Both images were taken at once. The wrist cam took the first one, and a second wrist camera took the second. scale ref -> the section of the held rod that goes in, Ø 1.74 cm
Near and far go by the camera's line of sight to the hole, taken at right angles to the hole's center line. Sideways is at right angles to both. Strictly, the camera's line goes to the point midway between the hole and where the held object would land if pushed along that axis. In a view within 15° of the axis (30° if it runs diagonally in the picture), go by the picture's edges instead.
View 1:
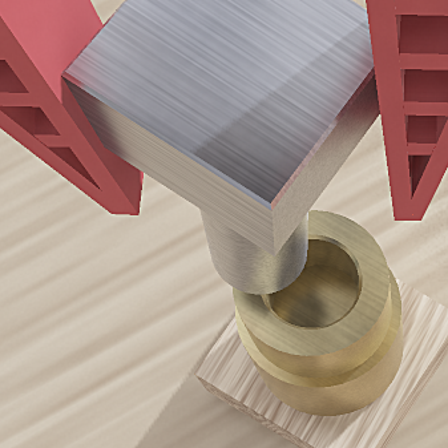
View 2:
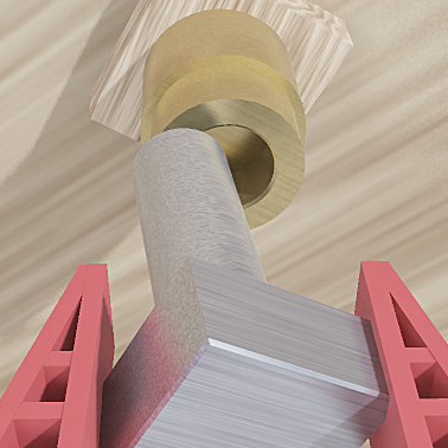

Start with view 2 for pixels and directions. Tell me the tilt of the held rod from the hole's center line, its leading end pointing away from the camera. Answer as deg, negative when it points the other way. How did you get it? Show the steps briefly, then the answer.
Leading end at (179,170)
50 mm back along its center line: (228,364)
If it were straight, that would be at (184,357)
The difference has a component of 11.8 px away from the camera
At about 5.24 px/mm, that's 11.8 / 5.24 = 2.3 mm
Its rear end leans asin(2.3 / 50) = 3° that way, so its leading end points towards the camera
Answer: -3
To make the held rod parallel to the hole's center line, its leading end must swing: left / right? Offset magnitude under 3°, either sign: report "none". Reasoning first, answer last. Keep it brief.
Leading end at (179,170)
50 mm back along its center line: (228,364)
If it were straight, that would be at (184,357)
The difference has a component of 42.7 px right
At about 7.2 px/mm, that's 42.7 / 7.2 = 5.9 mm
Its rear end leans asin(5.9 / 50) = 7° that way, so its leading end points left
Answer: right
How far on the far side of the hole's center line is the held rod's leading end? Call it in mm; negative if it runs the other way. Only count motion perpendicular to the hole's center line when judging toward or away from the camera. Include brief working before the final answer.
View 2: leading end at (179,170), hole at (227,170)
View 1: leading end at (259,249), hole at (311,281)
Let g be the gap along the axis, d the offset away from view 2's camera, and s the offset to the right in view 2
s ≈ -8.8 mm
In view 2 it looks -0.9 mm out along the axis: 0.52 g + 0.86 d + 0.04 s = -0.9
In view 1 it looks 8.1 mm out along the axis: 0.39 g - 0.89 d - 0.24 s = 8.1
Solving: g = 5.8 mm, d = -4.2 mm
Answer: -4.2
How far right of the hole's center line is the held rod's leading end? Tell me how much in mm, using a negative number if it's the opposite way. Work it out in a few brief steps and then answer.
Leading end at (179,170), hole at (227,170)
Gap along the axis ≈ 5.9 mm
Pushed straight in, it lands at (179,154)
Its miss has a component of 47.0 px left
Scale that way ≈ 5.32 px/mm
Offset = 47.0 / 5.32 = 8.8 mm
Answer: -8.8
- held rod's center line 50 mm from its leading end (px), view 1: (244,113)
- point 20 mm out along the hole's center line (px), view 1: (298,236)
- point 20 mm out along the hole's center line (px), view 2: (233,230)
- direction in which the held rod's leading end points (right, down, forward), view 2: [-0.15, -0.66, 0.74]
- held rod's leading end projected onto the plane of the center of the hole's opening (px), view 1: (264,261)
